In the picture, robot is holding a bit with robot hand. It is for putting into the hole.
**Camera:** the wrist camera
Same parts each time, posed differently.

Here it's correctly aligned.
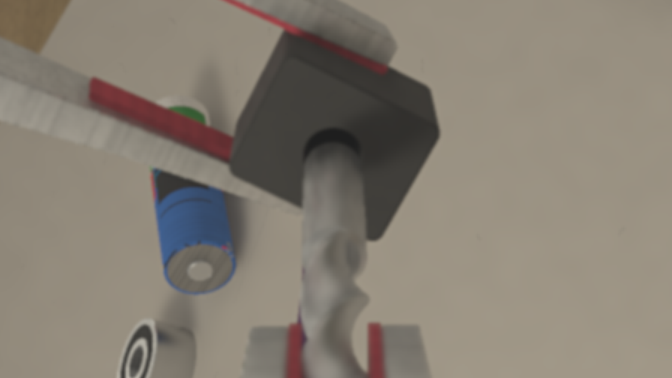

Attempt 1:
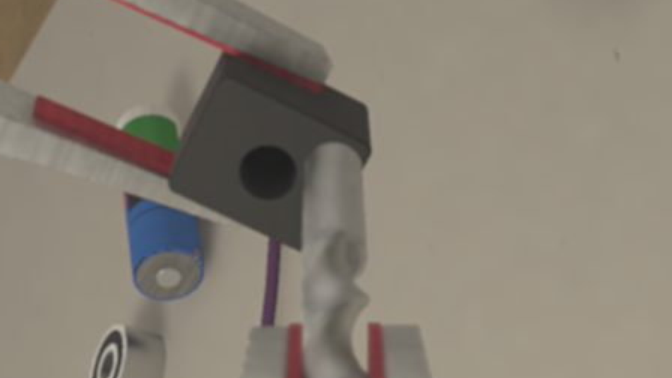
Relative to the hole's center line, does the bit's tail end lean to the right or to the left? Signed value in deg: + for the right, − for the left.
0
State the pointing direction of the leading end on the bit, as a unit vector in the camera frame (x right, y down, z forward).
[-0.01, -0.45, 0.90]

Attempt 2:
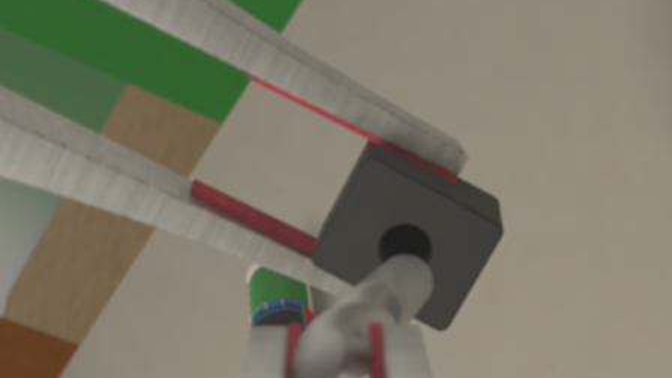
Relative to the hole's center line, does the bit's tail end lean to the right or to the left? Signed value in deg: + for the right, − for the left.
-5
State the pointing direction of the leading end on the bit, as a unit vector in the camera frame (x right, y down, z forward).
[0.16, -0.15, 0.98]
